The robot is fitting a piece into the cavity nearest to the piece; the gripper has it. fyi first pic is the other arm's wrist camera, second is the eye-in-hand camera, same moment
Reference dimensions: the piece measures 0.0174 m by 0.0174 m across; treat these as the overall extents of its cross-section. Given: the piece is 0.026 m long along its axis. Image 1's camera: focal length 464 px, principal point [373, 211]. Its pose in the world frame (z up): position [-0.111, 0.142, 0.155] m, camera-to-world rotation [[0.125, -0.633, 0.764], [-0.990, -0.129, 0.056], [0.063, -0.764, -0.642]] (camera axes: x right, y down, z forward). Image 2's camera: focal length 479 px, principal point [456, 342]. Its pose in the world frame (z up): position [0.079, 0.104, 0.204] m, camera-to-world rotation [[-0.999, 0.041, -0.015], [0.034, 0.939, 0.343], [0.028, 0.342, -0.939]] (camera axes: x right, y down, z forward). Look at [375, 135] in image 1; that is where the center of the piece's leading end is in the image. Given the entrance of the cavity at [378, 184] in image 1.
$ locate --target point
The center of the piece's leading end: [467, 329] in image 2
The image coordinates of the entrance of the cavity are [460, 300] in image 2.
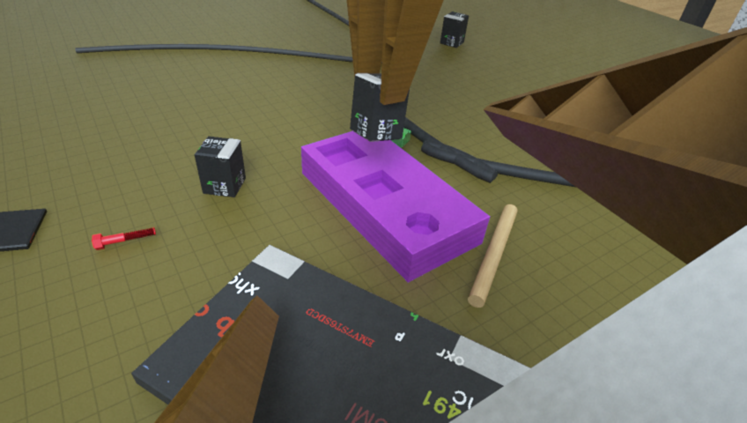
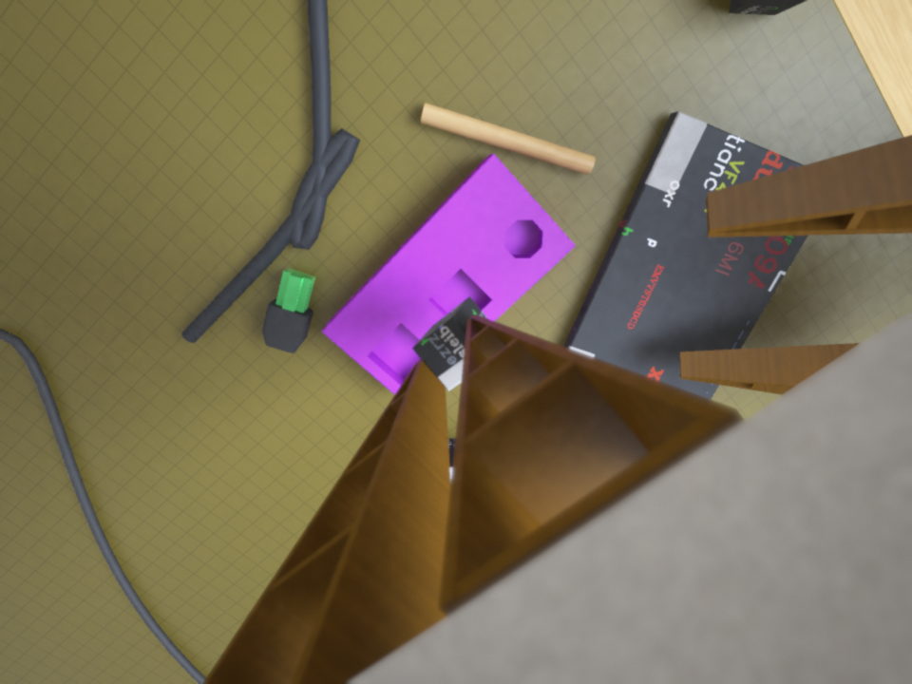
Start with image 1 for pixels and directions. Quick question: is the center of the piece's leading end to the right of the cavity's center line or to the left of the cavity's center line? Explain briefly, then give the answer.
Leading end at [375, 135], cavity at [378, 184]
Gap along the axis ≈ 28.2 mm
Pushed straight in, it lands at [371, 184]
Its miss has a component of 6.6 px to the left
Scale that way ≈ 2.02 px/mm
Offset = 6.6 / 2.02 = 3.3 mm
Final answer: Left
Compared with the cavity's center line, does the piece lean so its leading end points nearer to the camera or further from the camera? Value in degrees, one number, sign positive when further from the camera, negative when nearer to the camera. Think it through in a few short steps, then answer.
Leading end at [375, 135]
10 mm back along its center line: [378, 113]
If it were straight, that would be at [377, 115]
The difference has a component of 2.6 px further from the camera
At about 1.09 px/mm, that's 2.6 / 1.09 = 2.4 mm
Its back end leans asin(2.4 / 10) = 14° that way, so its leading end points nearer to the camera
Final answer: -14
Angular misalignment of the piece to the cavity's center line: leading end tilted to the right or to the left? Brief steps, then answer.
Leading end at [375, 135]
10 mm back along its center line: [378, 113]
If it were straight, that would be at [377, 115]
The difference has a component of 1.0 px to the right
At about 2.26 px/mm, that's 1.0 / 2.26 = 0.4 mm
Its back end leans asin(0.4 / 10) = 2° that way, so its leading end points to the left
Final answer: Left
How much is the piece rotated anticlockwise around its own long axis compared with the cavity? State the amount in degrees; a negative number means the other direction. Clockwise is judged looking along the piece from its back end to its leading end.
-4
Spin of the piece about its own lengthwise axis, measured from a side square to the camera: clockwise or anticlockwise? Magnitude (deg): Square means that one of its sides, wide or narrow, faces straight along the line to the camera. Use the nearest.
Anticlockwise, 35°
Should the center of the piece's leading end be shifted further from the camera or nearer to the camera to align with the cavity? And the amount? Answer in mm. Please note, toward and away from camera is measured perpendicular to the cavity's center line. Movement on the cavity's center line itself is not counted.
Further, 0.9 mm
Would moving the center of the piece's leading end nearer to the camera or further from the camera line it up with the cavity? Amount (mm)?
Further, 0.9 mm
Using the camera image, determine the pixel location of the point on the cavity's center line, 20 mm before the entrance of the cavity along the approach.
[381, 149]
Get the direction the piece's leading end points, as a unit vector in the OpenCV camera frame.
[-0.12, 0.89, 0.44]
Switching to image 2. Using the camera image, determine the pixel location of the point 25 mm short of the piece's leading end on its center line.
[451, 354]
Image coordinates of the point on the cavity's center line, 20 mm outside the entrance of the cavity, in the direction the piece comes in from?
[462, 314]
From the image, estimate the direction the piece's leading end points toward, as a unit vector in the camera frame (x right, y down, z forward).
[0.21, -0.32, 0.92]
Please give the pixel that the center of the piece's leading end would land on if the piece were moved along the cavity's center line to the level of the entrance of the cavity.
[463, 307]
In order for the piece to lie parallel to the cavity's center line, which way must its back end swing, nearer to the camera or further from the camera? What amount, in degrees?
Further, 3°
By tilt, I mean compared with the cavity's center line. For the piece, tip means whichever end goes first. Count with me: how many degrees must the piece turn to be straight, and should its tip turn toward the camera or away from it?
3 degrees, toward the camera.
